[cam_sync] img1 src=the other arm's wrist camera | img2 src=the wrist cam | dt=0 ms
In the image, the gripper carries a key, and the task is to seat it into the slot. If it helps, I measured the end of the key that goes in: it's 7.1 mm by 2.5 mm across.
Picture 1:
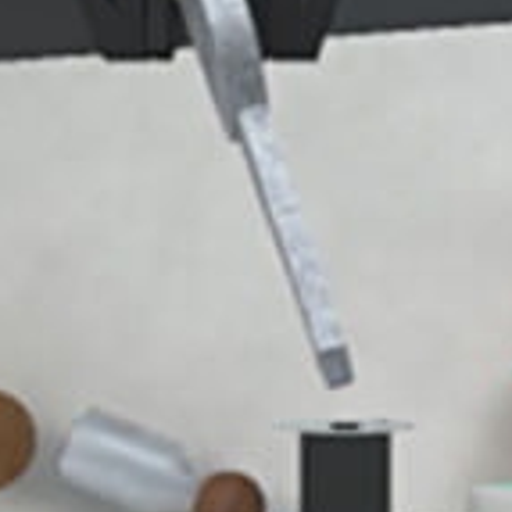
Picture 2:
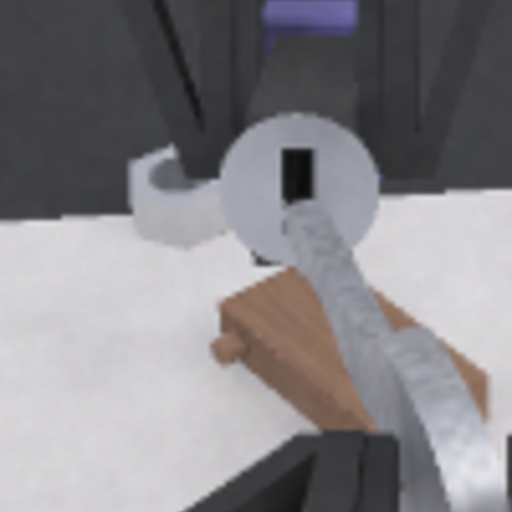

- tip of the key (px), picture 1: [341, 385]
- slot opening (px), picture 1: [345, 425]
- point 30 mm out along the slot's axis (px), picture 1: [344, 88]
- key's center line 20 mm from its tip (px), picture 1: [271, 184]
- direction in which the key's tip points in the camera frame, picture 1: [0.32, 0.94, -0.09]
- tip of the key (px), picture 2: [301, 220]
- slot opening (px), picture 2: [299, 191]
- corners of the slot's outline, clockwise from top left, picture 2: [280, 148], [314, 148], [317, 234], [284, 234]
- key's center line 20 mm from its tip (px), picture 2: [372, 358]
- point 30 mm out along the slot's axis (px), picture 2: [262, 333]
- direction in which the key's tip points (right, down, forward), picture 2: [-0.30, -0.53, 0.79]
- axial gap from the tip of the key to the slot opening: 3.6 mm
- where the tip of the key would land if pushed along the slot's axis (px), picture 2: [304, 205]
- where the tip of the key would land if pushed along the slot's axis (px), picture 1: [341, 424]

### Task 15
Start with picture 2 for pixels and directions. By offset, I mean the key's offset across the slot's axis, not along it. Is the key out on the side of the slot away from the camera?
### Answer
Yes

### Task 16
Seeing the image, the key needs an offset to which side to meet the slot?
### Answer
The left

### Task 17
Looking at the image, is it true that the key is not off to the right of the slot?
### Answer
No

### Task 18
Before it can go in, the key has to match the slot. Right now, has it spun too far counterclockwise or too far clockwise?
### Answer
counterclockwise

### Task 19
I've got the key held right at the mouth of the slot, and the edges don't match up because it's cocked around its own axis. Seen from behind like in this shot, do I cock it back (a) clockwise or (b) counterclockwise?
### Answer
a

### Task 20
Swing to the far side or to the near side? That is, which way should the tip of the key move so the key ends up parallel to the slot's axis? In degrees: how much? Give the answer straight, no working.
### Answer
far side, 7 degrees

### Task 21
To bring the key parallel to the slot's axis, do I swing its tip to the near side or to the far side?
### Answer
far side

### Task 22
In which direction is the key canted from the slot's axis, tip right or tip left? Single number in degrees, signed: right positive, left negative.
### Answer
-21

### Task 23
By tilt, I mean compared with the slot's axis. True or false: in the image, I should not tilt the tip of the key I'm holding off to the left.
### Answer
True
